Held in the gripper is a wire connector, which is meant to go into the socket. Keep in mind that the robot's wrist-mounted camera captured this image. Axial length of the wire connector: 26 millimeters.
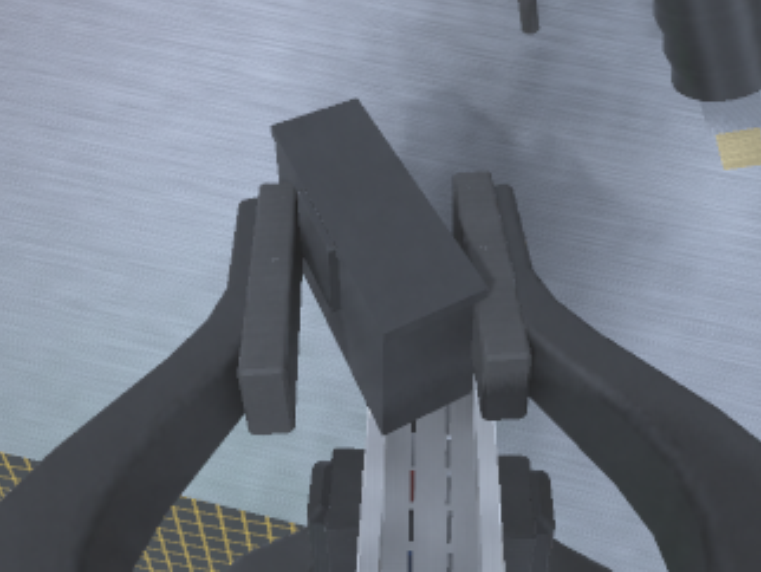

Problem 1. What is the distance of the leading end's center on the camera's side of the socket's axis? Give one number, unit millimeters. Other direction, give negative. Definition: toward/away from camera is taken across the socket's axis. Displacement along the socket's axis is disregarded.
-11

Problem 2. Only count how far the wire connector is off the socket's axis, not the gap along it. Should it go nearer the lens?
Yes

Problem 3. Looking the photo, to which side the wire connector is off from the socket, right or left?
Left

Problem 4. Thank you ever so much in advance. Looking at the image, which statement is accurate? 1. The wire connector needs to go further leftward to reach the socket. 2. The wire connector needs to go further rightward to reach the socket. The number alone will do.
2

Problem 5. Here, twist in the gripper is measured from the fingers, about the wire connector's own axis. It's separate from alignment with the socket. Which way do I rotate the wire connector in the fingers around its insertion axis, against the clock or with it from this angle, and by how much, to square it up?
With the clock, 23.4°

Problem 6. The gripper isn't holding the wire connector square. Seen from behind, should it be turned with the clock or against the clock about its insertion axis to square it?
It should be turned with the clock.

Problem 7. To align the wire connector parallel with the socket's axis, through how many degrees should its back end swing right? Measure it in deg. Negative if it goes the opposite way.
-1.1

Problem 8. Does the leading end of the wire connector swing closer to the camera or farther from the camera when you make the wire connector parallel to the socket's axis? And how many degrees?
2.2° closer

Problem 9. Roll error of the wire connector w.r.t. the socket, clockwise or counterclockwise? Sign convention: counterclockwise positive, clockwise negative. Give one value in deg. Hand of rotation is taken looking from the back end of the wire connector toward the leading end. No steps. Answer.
29.0

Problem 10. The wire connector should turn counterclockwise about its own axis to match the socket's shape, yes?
no
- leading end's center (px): (369, 308)
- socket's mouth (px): (430, 449)
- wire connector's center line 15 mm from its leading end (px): (369, 248)
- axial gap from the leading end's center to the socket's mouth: 22 mm
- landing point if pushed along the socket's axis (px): (373, 388)
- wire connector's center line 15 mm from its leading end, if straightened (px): (367, 244)
